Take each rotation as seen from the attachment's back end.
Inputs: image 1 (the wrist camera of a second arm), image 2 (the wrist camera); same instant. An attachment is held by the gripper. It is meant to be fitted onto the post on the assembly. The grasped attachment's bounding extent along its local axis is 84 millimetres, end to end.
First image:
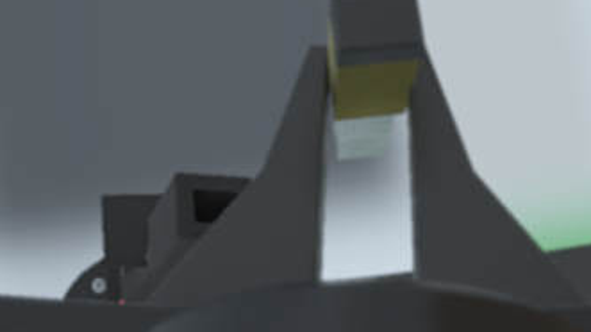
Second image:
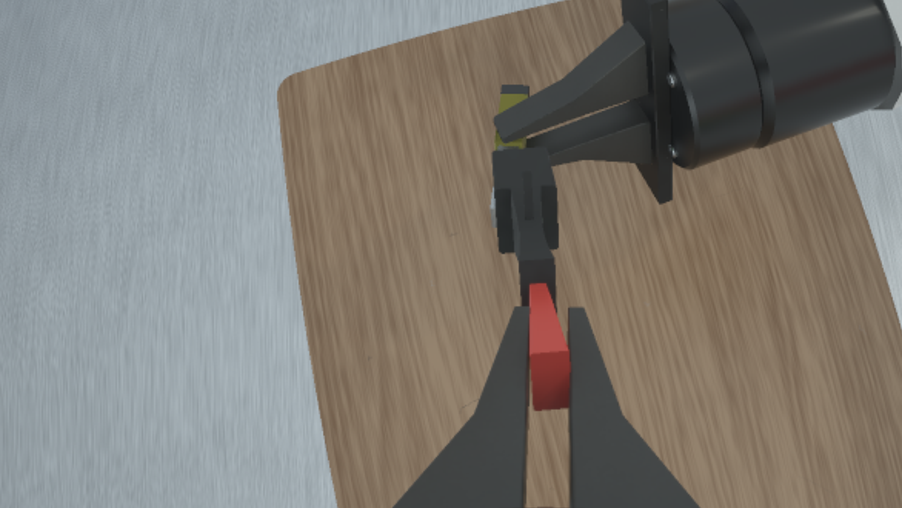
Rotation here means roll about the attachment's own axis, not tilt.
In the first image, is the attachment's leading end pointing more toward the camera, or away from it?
toward
